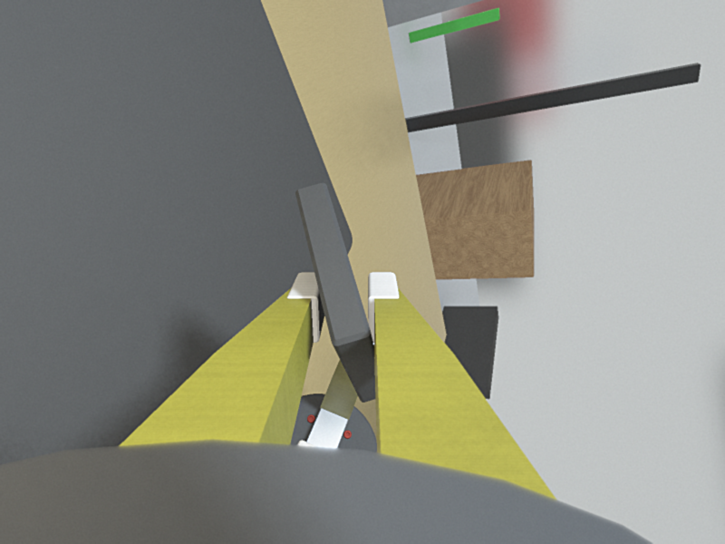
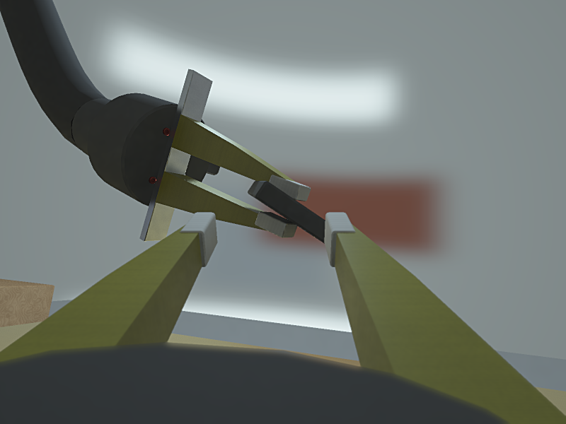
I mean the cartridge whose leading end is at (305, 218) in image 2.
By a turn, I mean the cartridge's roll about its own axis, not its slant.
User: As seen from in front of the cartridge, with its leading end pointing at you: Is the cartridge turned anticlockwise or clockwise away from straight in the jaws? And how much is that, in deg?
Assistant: 15° clockwise
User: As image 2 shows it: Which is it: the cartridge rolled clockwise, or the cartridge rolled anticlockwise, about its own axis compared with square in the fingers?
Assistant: clockwise
